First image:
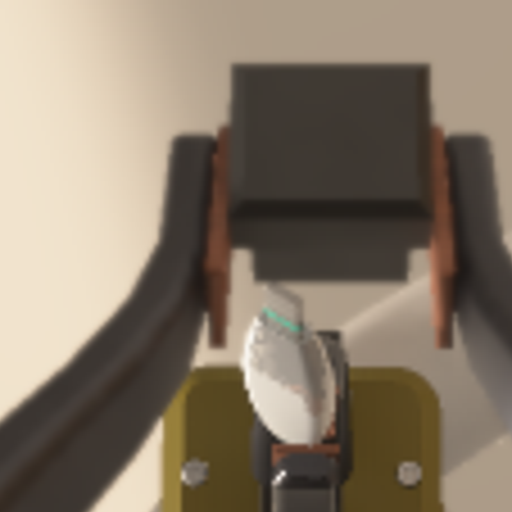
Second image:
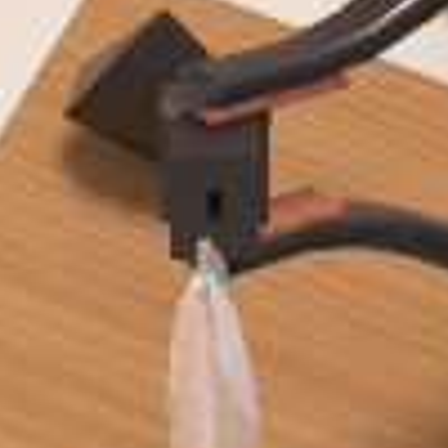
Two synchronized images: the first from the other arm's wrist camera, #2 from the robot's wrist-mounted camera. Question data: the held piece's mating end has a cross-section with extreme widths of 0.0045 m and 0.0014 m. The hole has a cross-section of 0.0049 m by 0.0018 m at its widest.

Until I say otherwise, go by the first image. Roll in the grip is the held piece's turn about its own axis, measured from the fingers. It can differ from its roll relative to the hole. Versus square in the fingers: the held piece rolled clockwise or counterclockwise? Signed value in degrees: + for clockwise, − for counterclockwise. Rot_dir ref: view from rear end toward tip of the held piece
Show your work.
Across its tip, its midline runs from (269, 284) to (297, 301)
Square in the fingers, that would run from (266, 292) to (300, 292)
So it's rolled about 32° counterclockwise
Answer: -32
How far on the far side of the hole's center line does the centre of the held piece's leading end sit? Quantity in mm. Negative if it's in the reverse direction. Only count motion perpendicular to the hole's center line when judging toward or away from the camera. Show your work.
The first image: tip at (283, 292), hole at (330, 225)
The second image: tip at (211, 251), hole at (215, 208)
Let g be the gap along the axis, d the offset away from the first image's camera, and s the offset to the right in the first image
s ≈ -5.2 mm
In the first image it looks 7.4 mm out along the axis: 0.33 g - 0.94 d - 0.04 s = 7.4
In the second image it looks 5.1 mm out along the axis: 0.42 g - 0.03 d + 0.91 s = 5.1
Solving: g = 23.5 mm, d = 0.6 mm
Answer: +0.6
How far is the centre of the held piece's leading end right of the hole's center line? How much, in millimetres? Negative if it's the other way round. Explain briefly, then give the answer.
Tip at (283, 292), hole at (330, 225)
Gap along the axis ≈ 23.3 mm
Pushed straight in, it lands at (278, 221)
Its miss has a component of 52.1 px left
Scale that way ≈ 10.12 px/mm
Offset = 52.1 / 10.12 = 5.1 mm
Answer: -5.1
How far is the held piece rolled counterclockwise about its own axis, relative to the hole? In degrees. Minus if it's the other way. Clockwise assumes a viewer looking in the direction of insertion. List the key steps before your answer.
Across its tip, its midline runs from (269, 284) to (297, 301)
Matched to the hole, that would run from (266, 292) to (300, 292)
So it's rolled about 32° counterclockwise
Answer: +32
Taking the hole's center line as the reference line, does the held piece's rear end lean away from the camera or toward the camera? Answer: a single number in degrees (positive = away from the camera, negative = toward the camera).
0
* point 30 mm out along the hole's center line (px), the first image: (330, 314)
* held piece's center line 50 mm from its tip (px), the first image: (291, 409)
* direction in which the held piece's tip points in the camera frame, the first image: [0.00, -0.47, -0.88]
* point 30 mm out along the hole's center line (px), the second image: (215, 316)
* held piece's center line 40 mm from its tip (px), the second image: (214, 424)
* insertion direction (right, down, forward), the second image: [0.03, -0.49, 0.87]
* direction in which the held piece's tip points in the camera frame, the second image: [0.03, -0.49, 0.87]
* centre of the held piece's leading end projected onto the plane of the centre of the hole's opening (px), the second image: (211, 172)
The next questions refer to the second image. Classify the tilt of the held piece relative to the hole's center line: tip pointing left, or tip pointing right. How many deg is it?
0 degrees
